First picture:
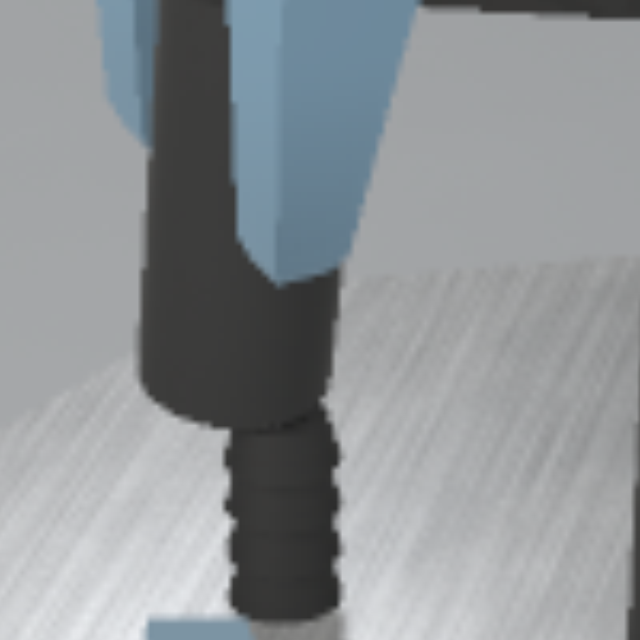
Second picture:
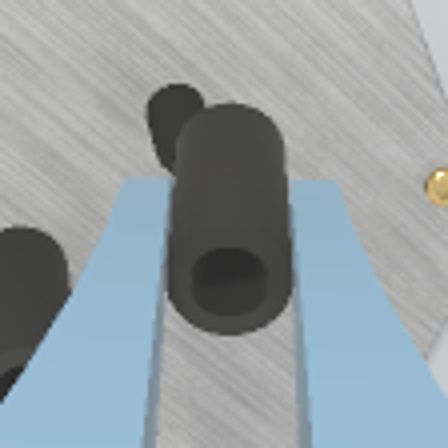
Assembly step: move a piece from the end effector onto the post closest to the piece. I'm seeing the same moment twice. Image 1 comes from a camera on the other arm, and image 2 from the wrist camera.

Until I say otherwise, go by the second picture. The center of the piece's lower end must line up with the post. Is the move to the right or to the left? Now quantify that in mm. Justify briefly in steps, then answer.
Leading end at x=230, y=151, post at x=190, y=157
Gap along the axis ≈ 1.2 mm
Pushed straight on, it lands at x=229, y=147
Its miss has a component of 39.9 px to the right
Scale that way ≈ 8.23 px/mm
Offset = 39.9 / 8.23 = 4.8 mm
Answer: 4.8 mm left
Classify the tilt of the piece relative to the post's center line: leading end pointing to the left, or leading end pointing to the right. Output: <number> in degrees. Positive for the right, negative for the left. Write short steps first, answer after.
Leading end at x=230, y=151
30 mm back along its center line: x=229, y=280
If it were straight, that would be at x=275, y=273
The difference has a component of 46.2 px to the left
At about 9.68 px/mm, that's 46.2 / 9.68 = 4.8 mm
Its back end leans asin(4.8 / 30) = 9° that way, so its leading end points to the right
Answer: 9
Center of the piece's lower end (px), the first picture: x=233, y=375
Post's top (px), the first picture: x=281, y=414
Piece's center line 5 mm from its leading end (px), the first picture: x=238, y=313
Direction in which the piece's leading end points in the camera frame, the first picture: [-0.01, 0.73, 0.68]
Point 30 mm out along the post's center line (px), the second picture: x=228, y=279
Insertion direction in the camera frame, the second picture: [-0.14, -0.50, 0.85]
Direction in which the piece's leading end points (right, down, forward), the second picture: [0.02, -0.53, 0.85]
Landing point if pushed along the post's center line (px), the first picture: x=233, y=391
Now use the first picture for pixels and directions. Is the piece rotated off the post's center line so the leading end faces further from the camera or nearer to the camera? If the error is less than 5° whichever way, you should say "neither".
Further
